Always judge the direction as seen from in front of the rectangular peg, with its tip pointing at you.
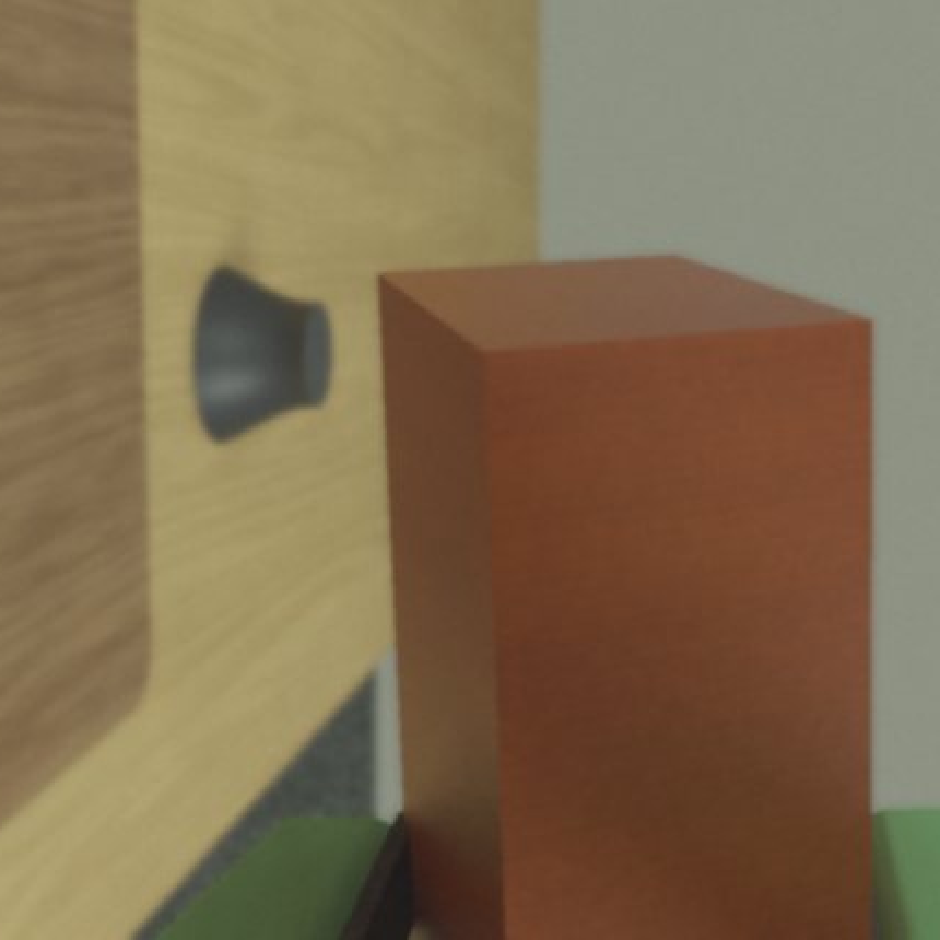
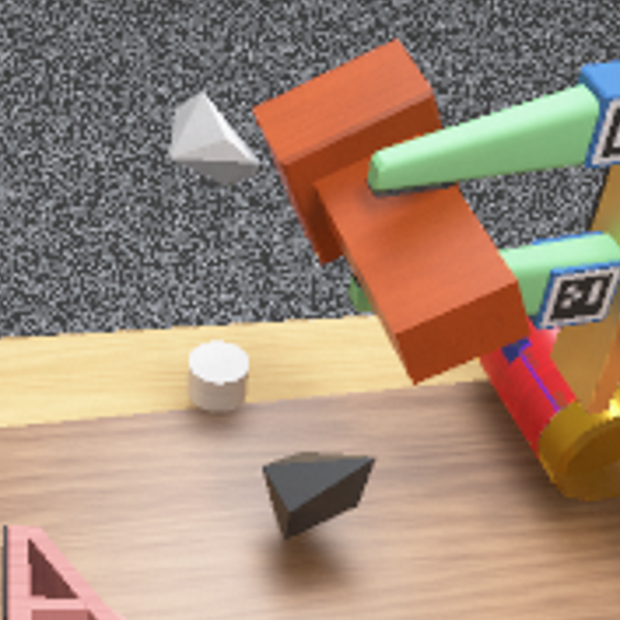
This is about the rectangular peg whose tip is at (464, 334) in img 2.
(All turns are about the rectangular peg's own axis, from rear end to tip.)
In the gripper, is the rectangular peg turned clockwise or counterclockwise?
Counterclockwise
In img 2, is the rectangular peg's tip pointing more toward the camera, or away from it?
Toward
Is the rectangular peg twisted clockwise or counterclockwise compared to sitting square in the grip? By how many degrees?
22° counterclockwise
